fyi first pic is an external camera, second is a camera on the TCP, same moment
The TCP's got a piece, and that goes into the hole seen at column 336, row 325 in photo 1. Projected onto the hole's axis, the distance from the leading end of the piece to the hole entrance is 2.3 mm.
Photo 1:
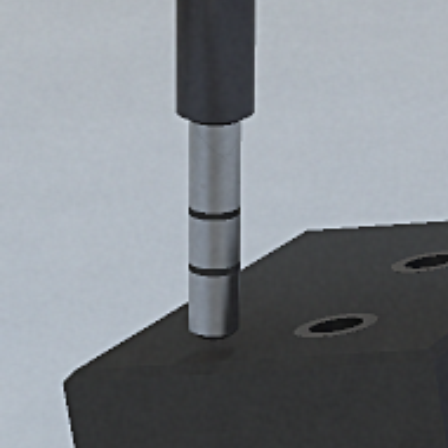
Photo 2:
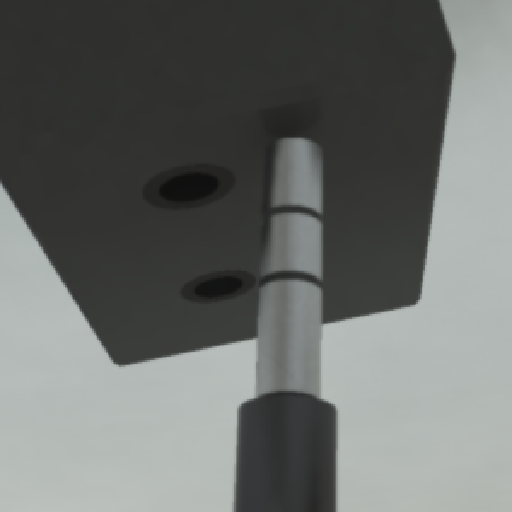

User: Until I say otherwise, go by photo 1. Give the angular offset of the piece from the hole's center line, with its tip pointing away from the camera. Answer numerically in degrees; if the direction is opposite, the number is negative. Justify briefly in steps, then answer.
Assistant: If it were straight, the piece would be seen about 77° from end-on
It's seen about 68° from end-on
Its back end leans 77 - 68 = 9° toward the camera, so its tip points away from the camera
So: 9

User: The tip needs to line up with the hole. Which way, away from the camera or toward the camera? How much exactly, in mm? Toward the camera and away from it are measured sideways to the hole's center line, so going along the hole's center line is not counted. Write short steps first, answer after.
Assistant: Photo 1: tip at (214, 333), hole at (336, 325)
Photo 2: tip at (293, 146), hole at (189, 187)
Let g be the gap along the axis, d the offset away from photo 1's camera, and s the offset to the right in photo 1
s ≈ -15.2 mm
In photo 1 it looks 1.6 mm out along the axis: 0.97 g + 0.23 d = 1.6
In photo 2 it looks 11.9 mm across the axis (right is positive): 0.5 d - 0.87 s = 11.9
Solving: g = 2.3 mm, d = -2.6 mm
So: Away, 2.6 mm

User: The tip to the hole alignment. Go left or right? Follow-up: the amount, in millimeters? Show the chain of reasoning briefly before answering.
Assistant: Tip at (214, 333), hole at (336, 325)
Gap along the axis ≈ 2.3 mm
Pushed straight in, it lands at (217, 351)
Its miss has a component of 121.9 px left
Scale that way ≈ 8.01 px/mm
Offset = 121.9 / 8.01 = 15.2 mm
So: Right, 15.2 mm

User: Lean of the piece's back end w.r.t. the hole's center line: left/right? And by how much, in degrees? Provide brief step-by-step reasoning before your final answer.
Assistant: Tip at (214, 333)
30 mm back along its center line: (215, 110)
If it were straight, that would be at (174, 105)
The difference has a component of 39.4 px right
At about 8.24 px/mm, that's 39.4 / 8.24 = 4.8 mm
Its back end leans asin(4.8 / 30) = 9° that way, so its tip points left
So: Right, 9°
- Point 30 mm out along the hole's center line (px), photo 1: (299, 100)
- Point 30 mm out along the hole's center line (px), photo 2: (233, 436)
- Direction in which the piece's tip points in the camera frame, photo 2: [0.00, -0.88, 0.47]
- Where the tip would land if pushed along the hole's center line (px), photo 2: (289, 127)

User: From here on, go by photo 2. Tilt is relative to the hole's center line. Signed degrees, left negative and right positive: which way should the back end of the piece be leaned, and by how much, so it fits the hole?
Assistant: +12°

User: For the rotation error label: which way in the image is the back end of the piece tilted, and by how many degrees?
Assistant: Left, 12°
